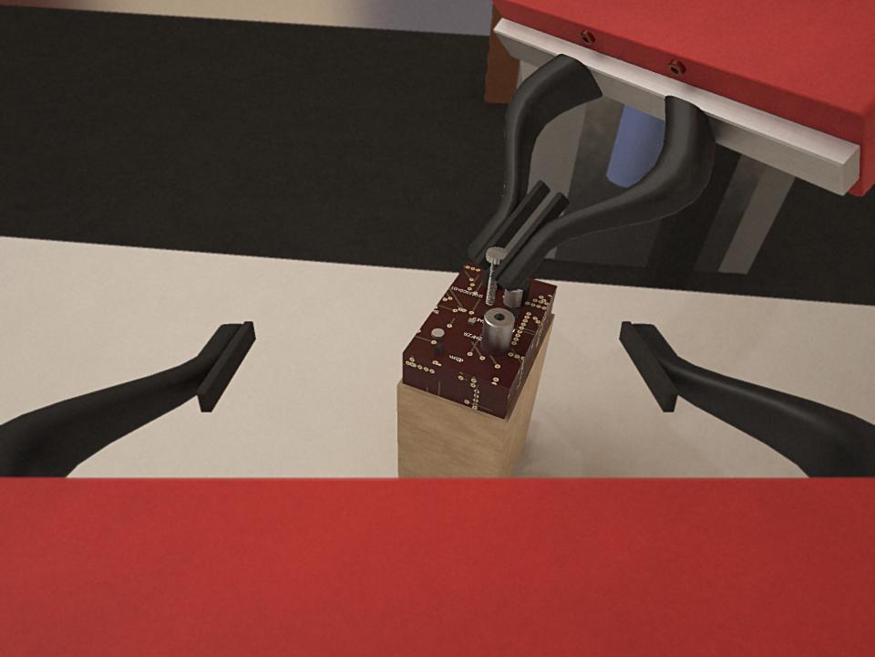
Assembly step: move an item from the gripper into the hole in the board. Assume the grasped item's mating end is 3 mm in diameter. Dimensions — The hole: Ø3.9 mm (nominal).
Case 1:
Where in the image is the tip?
(489, 302)
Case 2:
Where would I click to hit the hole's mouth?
(499, 317)
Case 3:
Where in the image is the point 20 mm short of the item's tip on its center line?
(497, 255)
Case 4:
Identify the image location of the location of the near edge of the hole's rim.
(499, 320)
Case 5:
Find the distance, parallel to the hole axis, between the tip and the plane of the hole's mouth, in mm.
5.2 mm
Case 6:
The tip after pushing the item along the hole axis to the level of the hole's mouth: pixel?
(488, 314)
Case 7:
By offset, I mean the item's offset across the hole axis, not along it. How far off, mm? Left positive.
4.1 mm
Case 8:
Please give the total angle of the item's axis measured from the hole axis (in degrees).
2°
